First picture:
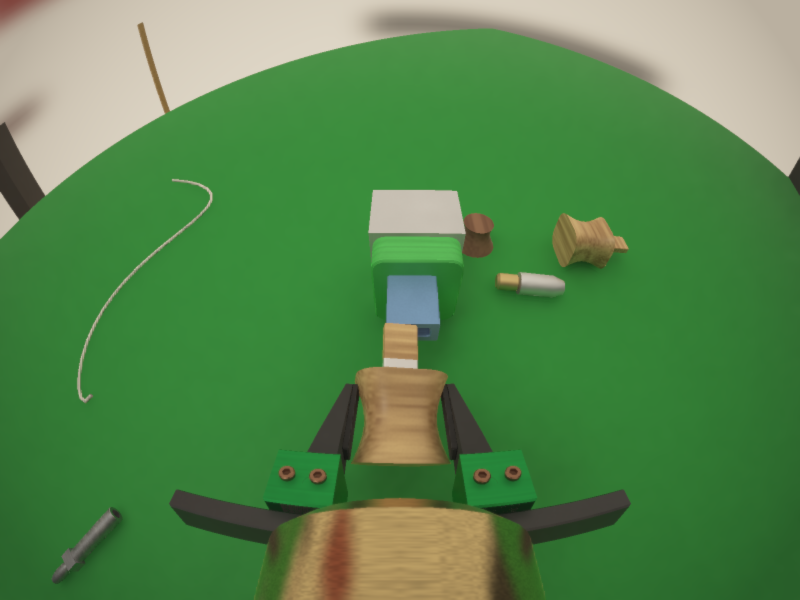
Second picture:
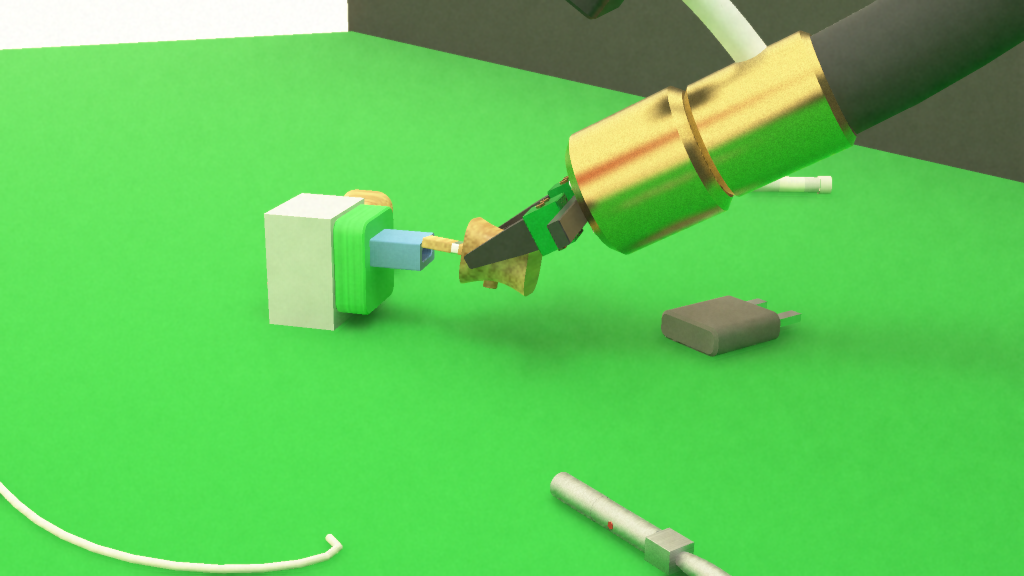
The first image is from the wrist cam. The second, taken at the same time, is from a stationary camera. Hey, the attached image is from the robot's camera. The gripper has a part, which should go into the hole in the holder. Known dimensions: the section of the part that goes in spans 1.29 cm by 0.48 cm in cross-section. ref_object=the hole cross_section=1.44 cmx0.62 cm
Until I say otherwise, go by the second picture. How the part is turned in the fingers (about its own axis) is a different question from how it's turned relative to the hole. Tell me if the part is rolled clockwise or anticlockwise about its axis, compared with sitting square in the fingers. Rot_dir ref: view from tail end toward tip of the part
clockwise
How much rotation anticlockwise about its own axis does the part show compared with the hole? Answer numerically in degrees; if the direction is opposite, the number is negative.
-10
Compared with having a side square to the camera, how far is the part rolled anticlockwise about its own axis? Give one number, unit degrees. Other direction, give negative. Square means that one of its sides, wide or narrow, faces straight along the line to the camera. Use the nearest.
8
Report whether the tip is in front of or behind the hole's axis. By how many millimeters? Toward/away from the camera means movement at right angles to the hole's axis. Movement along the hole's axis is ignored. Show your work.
The second picture: tip at (426, 241), hole at (427, 251)
The first picture: tip at (400, 326), hole at (412, 332)
Let g be the gap along the axis, d the offset away from the second picture's camera, and s the offset downward in the second picture
s ≈ -4.8 mm
In the second picture it looks -1.0 mm out along the axis: 0.95 g + 0.3 d = -1.0
In the first picture it looks -4.8 mm across the axis (right is positive): 0.94 d - 0.33 s = -4.8
Solving: g = 1.1 mm, d = -6.8 mm
So: in front, 6.8 mm
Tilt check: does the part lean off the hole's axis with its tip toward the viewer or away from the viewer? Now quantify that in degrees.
toward, 1°
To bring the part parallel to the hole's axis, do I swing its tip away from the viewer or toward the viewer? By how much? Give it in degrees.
away, 1°
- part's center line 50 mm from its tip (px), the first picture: (399, 456)
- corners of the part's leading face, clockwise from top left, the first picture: (385, 322), (416, 325), (414, 330), (384, 327)
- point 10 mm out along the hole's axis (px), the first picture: (413, 354)
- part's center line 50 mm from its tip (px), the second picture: (528, 261)
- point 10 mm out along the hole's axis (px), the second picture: (447, 253)
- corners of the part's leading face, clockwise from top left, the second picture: (422, 237), (430, 235), (429, 244), (421, 247)
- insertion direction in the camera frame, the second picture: [-0.97, -0.09, 0.24]
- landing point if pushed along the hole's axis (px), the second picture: (423, 241)
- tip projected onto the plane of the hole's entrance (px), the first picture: (400, 324)
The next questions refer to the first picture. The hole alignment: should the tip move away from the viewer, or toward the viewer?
away
